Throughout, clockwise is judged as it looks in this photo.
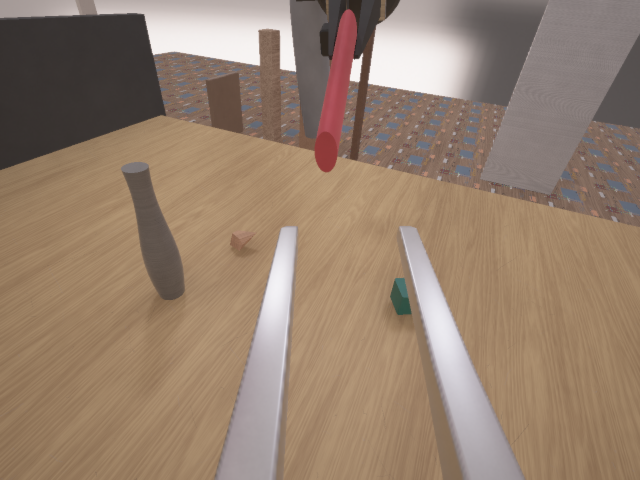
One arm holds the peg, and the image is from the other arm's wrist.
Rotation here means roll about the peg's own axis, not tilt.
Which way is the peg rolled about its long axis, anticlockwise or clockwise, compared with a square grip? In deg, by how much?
Clockwise, 6°
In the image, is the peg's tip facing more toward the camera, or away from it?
Toward
